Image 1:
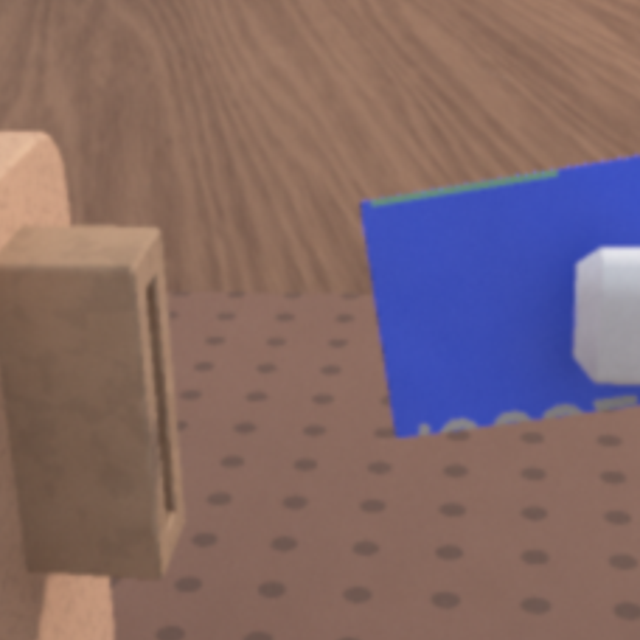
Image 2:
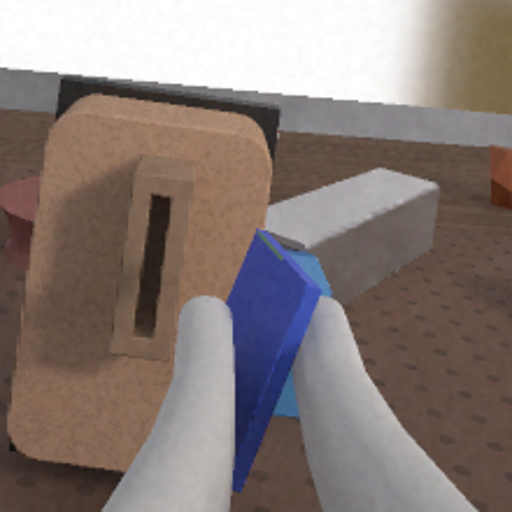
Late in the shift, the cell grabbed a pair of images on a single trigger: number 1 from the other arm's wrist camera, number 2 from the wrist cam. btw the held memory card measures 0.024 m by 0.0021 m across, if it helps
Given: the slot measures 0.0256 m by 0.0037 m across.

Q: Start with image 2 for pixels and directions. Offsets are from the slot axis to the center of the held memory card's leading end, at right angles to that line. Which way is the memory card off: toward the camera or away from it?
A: Toward the camera, 2.8 mm.
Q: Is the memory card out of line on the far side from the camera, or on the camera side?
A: On the camera side, 2.8 mm.
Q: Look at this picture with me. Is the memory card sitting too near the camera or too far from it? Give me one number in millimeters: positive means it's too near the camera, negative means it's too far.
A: +2.8 mm
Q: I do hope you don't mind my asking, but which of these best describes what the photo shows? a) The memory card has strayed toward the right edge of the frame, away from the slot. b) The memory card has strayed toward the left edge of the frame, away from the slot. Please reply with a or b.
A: a
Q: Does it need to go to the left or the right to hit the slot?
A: left
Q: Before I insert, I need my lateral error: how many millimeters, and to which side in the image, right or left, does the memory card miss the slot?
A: 13.8 mm, right
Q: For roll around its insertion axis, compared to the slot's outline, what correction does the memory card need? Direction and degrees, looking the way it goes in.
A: Counterclockwise 17.0°
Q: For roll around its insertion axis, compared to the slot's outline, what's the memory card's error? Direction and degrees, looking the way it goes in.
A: Clockwise 17.0°
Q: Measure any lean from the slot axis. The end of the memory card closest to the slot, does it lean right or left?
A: It leans left.
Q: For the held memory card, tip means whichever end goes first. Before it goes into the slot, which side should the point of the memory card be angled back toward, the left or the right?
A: It should be angled back toward the right.
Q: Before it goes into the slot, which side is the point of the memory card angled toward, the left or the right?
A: It's angled toward the left.
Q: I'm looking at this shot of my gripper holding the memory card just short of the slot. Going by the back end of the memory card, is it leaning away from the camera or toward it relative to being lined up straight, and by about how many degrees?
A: Toward the camera, 7.4°
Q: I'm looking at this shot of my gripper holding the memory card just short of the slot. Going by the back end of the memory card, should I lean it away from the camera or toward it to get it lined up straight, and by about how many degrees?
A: Away from the camera, 7.4°
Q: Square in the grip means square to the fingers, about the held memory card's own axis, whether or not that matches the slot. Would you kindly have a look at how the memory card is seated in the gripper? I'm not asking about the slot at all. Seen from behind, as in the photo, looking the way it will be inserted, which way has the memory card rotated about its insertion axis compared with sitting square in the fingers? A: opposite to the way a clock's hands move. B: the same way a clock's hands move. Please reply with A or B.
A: B
